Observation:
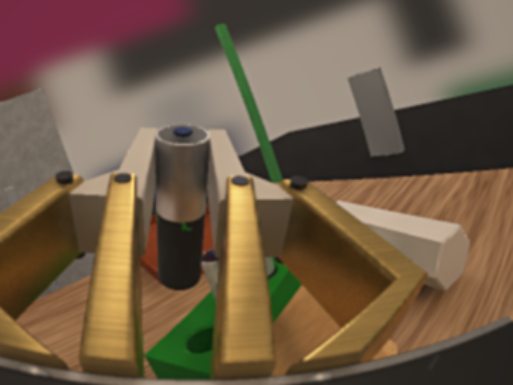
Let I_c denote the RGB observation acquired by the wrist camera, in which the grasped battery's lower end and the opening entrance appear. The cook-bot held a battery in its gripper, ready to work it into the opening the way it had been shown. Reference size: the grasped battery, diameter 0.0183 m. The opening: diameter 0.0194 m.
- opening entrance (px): x=204, y=338
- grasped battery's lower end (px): x=179, y=275
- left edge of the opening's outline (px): x=185, y=346
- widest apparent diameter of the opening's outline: 42 px
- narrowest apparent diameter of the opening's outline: 23 px
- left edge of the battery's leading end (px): x=158, y=279
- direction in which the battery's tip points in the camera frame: [-0.02, 0.92, 0.39]
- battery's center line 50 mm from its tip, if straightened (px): x=135, y=168
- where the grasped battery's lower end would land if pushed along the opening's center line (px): x=206, y=336
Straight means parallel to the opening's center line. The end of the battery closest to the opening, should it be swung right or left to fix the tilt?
It should be swung right.
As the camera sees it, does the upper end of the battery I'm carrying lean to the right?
Yes
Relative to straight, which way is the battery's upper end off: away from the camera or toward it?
Its upper end is off toward the camera.
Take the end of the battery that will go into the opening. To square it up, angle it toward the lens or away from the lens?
Toward the lens
